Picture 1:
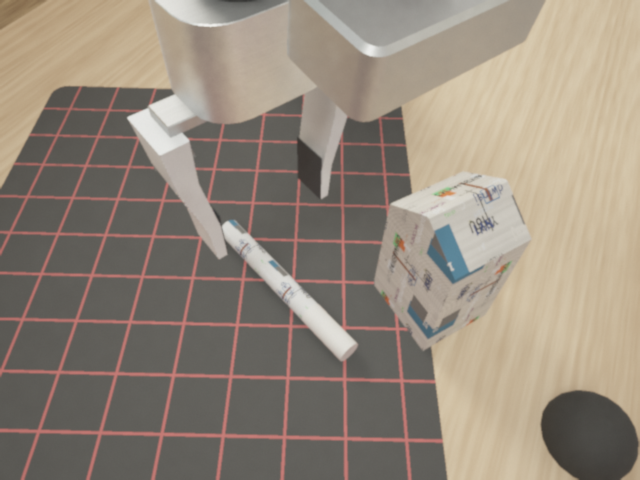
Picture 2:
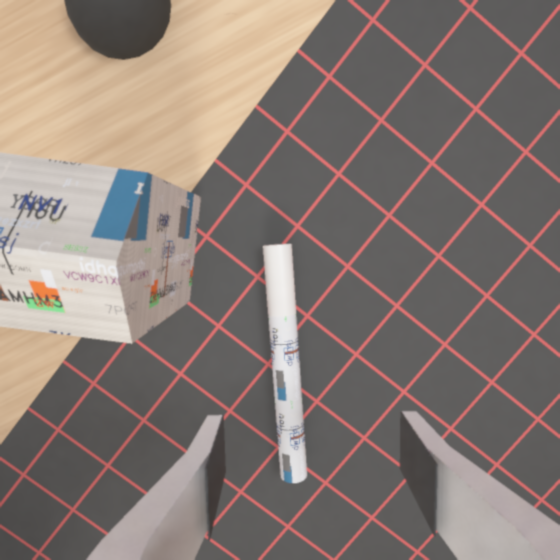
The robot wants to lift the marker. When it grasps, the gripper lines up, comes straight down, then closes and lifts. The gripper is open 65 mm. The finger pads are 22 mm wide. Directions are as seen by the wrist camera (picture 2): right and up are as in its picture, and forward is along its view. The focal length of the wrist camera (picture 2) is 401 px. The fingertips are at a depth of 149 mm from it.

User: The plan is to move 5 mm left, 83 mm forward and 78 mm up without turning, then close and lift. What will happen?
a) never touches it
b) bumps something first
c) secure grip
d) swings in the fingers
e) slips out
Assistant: c

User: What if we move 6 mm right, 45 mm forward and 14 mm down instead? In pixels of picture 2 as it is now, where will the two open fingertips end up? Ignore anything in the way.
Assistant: (250, 434) and (385, 432)

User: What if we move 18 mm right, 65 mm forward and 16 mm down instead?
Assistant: (275, 423) and (396, 420)

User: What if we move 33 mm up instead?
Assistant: (224, 355) and (399, 351)

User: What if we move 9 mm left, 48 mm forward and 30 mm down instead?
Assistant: (219, 465) and (352, 463)

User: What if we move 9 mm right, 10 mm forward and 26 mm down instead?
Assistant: (249, 499) and (414, 496)

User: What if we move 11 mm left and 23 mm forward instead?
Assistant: (207, 421) and (358, 418)

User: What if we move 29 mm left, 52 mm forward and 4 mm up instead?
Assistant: (180, 393) and (310, 390)

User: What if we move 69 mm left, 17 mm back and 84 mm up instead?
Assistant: (8, 210) and (205, 206)
